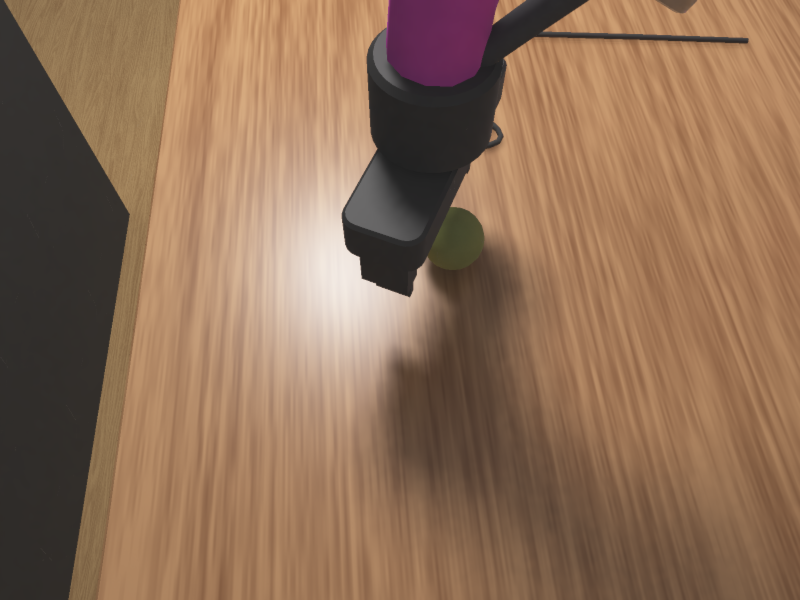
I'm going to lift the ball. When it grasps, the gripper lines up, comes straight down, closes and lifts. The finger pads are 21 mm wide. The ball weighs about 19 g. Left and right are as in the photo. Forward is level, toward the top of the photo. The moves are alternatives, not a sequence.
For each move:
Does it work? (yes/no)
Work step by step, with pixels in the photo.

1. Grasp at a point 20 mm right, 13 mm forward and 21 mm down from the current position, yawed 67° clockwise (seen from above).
Open fingertips: (382, 228) and (526, 226)
Their height above the table: 18 mm
Way in: clear.
The fingers overlap it by 21 mm from their tips.
Width at the pads: 39 mm
Once gripped, the pads press on it head-on.
Weight: about 19 g
Center of mass: (452, 238), 9 mm horizontally from the middle of where it's gripped
The pads can hold that.
Answer: yes

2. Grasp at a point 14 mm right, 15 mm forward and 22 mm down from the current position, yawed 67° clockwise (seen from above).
Open fingertips: (374, 226) and (517, 224)
Their height above the table: 18 mm
Way in: clear.
The fingers overlap it by 22 mm from their tips.
Width at the pads: 38 mm
Once gripped, the pads press on it about 10° from head-on.
Weight: about 19 g
Center of mass: (452, 238), 11 mm horizontally from the middle of where it's gripped
The pads can hold that.
Answer: yes

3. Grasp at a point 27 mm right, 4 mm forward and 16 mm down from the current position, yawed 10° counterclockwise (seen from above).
Open fingertips: (456, 296) and (479, 178)
Their height above the table: 23 mm
Way in: clear.
The fingers overlap it by 16 mm from their tips.
Width at the pads: 36 mm
Once gripped, the pads press on it about 10° from head-on.
Weight: about 19 g
Center of mass: (452, 238), 9 mm horizontally from the middle of where it's gripped
The pads can hold that.
Answer: yes

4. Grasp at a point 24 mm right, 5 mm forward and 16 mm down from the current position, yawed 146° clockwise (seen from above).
Open fingertips: (444, 177) and (482, 295)
Their height above the table: 23 mm
Way in: clear.
The fingers overlap it by 16 mm from their tips.
Width at the pads: 37 mm
Once gripped, the pads press on it about 10° from head-on.
Weight: about 19 g
Center of mass: (452, 238), 6 mm horizontally from the middle of where it's gripped
The pads can hold that.
Answer: yes

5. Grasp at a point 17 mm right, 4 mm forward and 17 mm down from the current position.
Open fingertips: (424, 293) and (475, 182)
Their height above the table: 22 mm
Way in: clear.
The fingers overlap it by 17 mm from their tips.
Width at the pads: 38 mm
Once gripped, the pads press on it about 10° from head-on.
Weight: about 19 g
Center of mass: (452, 238), 1 mm horizontally from the middle of where it's gripped
The pads can hold that.
Answer: yes

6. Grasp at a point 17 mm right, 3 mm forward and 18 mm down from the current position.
Open fingertips: (424, 295) and (475, 184)
Their height above the table: 22 mm
Way in: clear.
The fingers overlap it by 17 mm from their tips.
Width at the pads: 38 mm
Once gripped, the pads press on it about 10° from head-on.
Weight: about 19 g
Center of mass: (452, 238), 1 mm horizontally from the middle of where it's gripped
The pads can hold that.
Answer: yes
